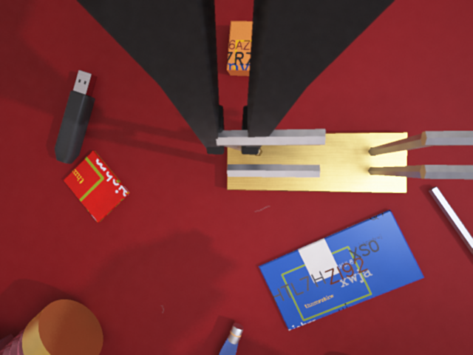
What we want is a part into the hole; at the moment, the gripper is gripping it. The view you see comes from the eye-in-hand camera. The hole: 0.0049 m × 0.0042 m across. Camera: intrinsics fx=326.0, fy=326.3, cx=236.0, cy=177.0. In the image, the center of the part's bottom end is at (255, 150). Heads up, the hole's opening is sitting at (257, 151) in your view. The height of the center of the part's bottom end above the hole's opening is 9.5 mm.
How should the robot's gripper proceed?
It's lined up and straight, so guide it straight in.
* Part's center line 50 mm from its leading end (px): (239, 143)
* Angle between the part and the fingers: 23°
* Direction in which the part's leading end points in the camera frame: [0.17, -0.03, 0.99]
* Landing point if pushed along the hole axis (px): (257, 151)
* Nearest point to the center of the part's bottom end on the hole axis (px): (255, 150)
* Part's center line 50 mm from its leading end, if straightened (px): (239, 142)
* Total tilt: 1°
